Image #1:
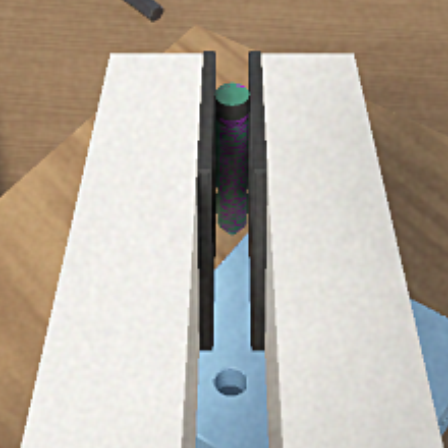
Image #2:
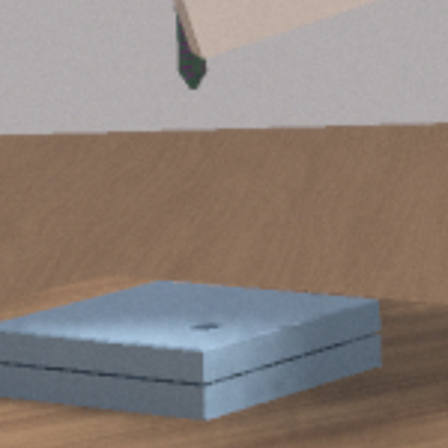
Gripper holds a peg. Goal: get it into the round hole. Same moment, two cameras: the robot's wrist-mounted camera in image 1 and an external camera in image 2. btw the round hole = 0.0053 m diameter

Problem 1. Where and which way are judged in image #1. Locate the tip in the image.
(232,232)
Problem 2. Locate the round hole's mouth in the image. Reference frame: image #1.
(230,381)
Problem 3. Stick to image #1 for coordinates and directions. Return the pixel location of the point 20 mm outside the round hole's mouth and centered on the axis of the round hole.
(231,306)
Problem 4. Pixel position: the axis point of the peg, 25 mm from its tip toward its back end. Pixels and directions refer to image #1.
(232,102)
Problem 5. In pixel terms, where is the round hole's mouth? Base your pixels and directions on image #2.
(203,326)
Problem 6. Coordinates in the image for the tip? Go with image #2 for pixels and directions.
(193,89)
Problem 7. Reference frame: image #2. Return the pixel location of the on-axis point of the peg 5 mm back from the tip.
(191,56)
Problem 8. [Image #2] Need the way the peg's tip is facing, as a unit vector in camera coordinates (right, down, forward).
[0.06, 0.98, 0.16]
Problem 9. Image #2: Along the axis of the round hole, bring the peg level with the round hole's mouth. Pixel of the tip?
(202,326)
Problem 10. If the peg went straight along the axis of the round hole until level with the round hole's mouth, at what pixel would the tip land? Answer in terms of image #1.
(229,380)
